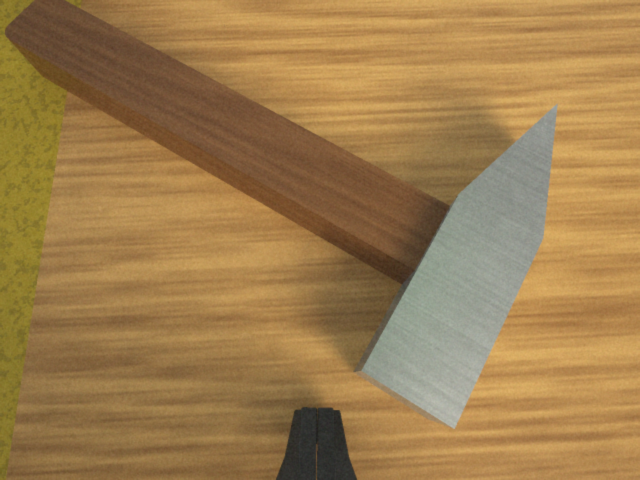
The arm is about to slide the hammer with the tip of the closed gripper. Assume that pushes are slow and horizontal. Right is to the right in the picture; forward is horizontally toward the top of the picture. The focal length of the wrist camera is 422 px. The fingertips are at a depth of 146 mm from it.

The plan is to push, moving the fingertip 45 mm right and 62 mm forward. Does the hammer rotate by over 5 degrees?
No.
